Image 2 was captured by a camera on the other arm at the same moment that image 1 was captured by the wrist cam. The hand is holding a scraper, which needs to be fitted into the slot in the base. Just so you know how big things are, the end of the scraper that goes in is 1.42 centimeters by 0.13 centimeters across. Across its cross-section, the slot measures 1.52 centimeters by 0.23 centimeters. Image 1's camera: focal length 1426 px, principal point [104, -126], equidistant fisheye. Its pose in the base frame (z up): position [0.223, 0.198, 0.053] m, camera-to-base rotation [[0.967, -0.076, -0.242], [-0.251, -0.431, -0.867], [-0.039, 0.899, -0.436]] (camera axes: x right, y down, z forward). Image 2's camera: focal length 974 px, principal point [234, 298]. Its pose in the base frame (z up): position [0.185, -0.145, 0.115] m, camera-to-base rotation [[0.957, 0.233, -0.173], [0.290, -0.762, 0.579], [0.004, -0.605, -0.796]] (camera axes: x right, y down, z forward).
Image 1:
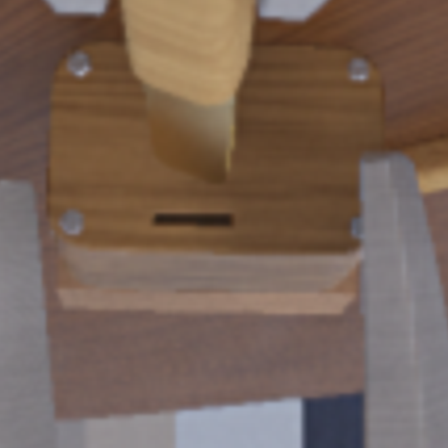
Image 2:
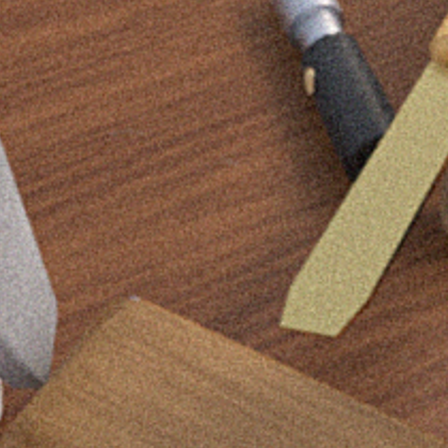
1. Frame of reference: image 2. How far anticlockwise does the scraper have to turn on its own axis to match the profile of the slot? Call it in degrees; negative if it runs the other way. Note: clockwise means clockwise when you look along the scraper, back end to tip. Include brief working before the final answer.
Across its tip, its midline runs from [280, 327] to [336, 337]
Matched to the slot, that would run from [278, 320] to [337, 344]
So it's rolled about 21° clockwise
Final answer: 21
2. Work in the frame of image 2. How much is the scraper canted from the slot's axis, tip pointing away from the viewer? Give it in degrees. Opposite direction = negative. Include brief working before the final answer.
Tip at [307, 332]
50 mm back along its center line: [424, 133]
If it were straight, that would be at [430, 141]
The difference has a component of 3.1 px toward the viewer
At about 3.97 px/mm, that's 3.1 / 3.97 = 0.8 mm
Its back end leans asin(0.8 / 50) = 1° that way, so its tip points away from the viewer
Final answer: 1
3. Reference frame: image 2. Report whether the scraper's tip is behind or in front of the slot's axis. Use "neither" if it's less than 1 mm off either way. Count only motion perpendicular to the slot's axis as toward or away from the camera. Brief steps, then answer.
Image 2: tip at [307, 332], slot at [270, 383]
Image 1: tip at [190, 173], slot at [192, 218]
Let g be the gap along the axis, d the offset away from image 2's camera, and s the offset to the right in image 2
s ≈ 0.5 mm
In image 2 it looks 9.9 mm out along the axis: 0.88 g - 0.48 d = 9.9
In image 1 it looks 8.3 mm out along the axis: 0.21 g + 0.91 d + 0.36 s = 8.3
Solving: g = 14.3 mm, d = 5.6 mm
Final answer: behind
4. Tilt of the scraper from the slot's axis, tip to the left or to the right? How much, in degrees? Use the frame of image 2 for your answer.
right, 2°
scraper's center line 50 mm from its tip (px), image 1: [189, 102]
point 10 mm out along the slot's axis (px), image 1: [194, 207]
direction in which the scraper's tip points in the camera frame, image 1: [0.06, 0.42, 0.91]
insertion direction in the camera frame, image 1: [0.03, 0.44, 0.90]
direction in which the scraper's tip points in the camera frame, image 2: [-0.47, 0.72, -0.52]
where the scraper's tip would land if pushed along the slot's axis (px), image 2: [264, 399]
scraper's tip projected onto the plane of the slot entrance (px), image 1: [188, 191]
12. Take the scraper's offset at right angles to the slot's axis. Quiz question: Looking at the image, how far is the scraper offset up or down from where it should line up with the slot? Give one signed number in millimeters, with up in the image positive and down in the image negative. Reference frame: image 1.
+5.5 mm
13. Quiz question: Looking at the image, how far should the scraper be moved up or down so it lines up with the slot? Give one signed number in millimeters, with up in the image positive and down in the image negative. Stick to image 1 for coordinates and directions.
-5.5 mm
